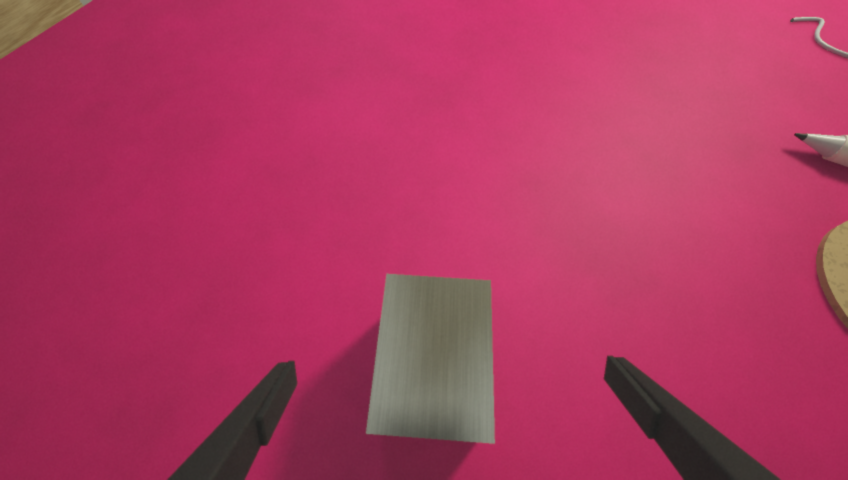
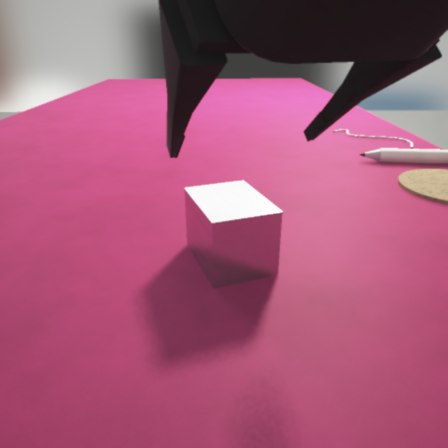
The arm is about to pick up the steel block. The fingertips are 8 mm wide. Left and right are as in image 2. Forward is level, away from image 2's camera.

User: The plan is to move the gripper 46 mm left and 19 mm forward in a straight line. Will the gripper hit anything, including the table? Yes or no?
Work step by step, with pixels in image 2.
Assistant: Path of the gripper's tip: (244, 143) to (168, 136)
Height above the table: 82 mm to 82 mm
Nothing is in the way.
Answer: No
